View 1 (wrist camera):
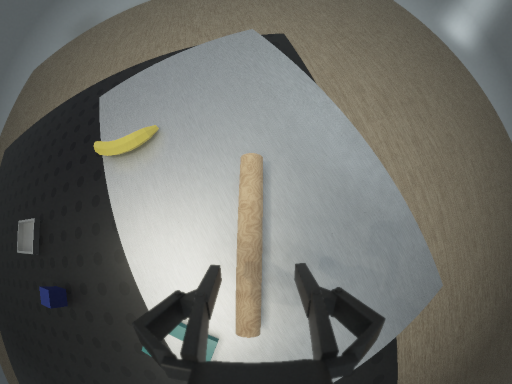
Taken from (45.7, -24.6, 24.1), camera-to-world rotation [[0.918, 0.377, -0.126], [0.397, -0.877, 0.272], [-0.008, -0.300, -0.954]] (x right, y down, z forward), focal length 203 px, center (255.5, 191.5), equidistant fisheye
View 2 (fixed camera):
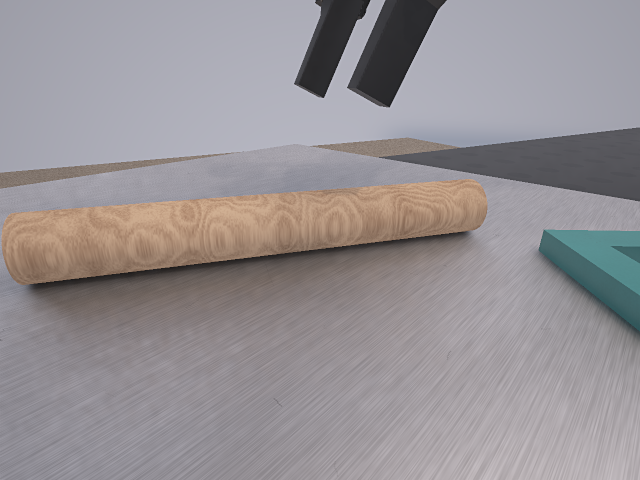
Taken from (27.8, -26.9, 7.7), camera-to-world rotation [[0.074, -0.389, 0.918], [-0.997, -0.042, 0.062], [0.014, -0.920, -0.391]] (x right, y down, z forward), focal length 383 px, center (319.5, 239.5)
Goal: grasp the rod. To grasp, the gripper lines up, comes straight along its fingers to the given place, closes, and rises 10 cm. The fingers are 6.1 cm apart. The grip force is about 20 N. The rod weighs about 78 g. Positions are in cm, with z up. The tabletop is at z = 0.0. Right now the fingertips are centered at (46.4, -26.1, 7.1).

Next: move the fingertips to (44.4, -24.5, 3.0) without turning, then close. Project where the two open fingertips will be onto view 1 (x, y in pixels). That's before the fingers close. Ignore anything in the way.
(217, 247) and (276, 246)

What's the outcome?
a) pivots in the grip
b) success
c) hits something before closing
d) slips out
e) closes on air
d

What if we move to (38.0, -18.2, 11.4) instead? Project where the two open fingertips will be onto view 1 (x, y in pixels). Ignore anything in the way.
(164, 134) and (238, 128)

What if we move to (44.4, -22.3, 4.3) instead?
(224, 227) and (286, 226)

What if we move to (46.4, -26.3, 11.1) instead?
(209, 280) and (304, 279)

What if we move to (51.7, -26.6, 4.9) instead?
(275, 297) and (337, 291)

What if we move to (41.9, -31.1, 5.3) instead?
(163, 294) and (224, 299)

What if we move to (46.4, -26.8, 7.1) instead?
(218, 279) and (291, 278)

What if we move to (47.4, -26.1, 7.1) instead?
(232, 278) and (305, 275)
